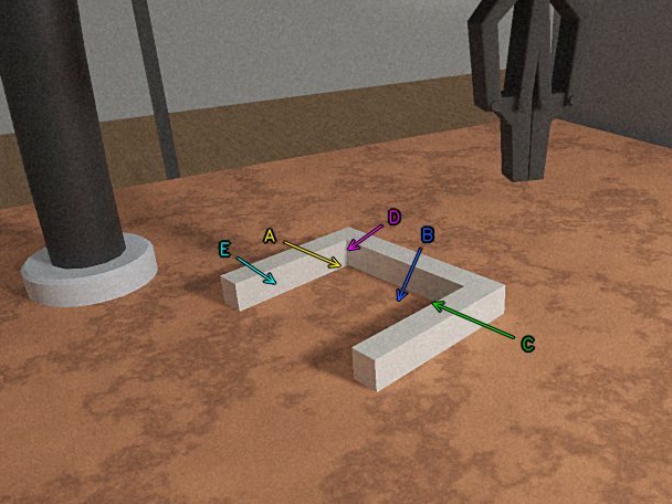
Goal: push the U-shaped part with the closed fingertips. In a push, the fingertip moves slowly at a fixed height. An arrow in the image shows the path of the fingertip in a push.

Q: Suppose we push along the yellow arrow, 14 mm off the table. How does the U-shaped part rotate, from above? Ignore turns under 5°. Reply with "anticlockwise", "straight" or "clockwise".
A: straight
